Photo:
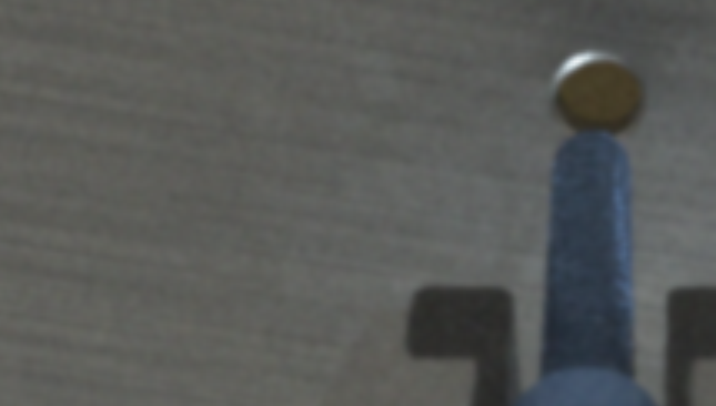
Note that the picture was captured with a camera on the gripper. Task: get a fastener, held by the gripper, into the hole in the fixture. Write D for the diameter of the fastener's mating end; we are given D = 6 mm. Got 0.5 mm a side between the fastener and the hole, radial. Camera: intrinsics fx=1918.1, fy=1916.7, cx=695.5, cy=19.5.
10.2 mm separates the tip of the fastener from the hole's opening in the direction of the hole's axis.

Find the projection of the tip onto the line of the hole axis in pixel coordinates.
(592, 149)
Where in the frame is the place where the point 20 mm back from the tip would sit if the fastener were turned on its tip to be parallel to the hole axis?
(575, 283)
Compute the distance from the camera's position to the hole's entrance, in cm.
15.4 cm
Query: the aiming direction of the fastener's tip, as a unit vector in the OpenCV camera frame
[-0.04, -0.36, 0.93]
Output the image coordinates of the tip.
(591, 164)
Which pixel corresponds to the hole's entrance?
(598, 100)
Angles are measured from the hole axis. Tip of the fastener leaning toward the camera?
Yes
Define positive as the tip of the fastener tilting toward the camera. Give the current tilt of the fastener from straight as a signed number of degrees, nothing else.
2
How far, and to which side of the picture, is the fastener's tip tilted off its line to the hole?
3° to the left
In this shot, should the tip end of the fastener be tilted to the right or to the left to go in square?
It should be tilted to the right.
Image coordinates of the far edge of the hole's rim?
(593, 140)
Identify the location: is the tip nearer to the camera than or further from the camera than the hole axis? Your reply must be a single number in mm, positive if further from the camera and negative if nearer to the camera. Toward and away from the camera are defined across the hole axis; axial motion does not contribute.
1.3
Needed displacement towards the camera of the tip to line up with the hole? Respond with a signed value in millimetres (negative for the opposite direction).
1.3
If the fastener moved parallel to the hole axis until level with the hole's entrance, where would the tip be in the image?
(598, 115)
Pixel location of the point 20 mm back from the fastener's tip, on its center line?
(588, 296)
